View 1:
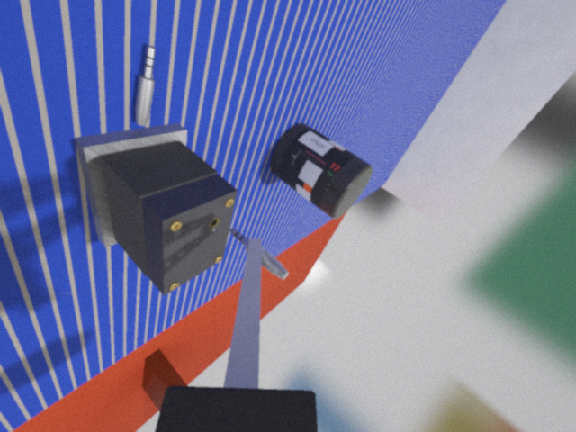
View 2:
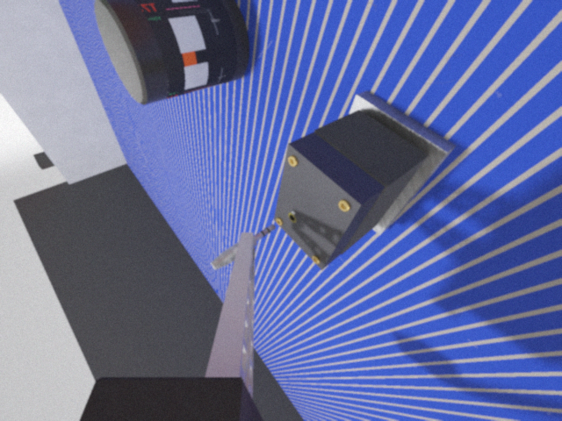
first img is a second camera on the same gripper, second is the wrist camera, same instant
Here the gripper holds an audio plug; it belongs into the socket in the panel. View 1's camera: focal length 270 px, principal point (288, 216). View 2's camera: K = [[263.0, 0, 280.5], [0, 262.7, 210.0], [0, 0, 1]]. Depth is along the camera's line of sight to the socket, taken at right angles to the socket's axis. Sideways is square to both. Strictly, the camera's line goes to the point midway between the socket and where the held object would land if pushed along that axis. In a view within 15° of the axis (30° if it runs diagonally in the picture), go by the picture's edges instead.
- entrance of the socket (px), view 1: (214, 223)
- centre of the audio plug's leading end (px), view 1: (231, 229)
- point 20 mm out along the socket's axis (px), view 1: (239, 246)
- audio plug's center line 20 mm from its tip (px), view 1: (259, 253)
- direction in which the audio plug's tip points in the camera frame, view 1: [-0.75, -0.56, 0.36]
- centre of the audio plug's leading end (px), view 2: (274, 226)
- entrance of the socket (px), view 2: (292, 217)
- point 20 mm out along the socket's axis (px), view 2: (263, 236)
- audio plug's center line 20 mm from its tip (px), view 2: (243, 246)
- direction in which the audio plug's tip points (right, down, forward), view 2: [0.76, -0.48, 0.45]
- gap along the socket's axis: 1.01 cm
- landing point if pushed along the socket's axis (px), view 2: (288, 217)
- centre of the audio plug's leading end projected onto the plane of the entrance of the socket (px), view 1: (218, 217)

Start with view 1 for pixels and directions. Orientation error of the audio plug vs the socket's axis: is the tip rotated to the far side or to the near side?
far side

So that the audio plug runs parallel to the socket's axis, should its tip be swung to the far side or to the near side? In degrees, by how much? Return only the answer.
2° to the near side

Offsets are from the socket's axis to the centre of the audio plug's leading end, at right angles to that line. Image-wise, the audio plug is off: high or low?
High

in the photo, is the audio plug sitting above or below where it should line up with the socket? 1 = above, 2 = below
1
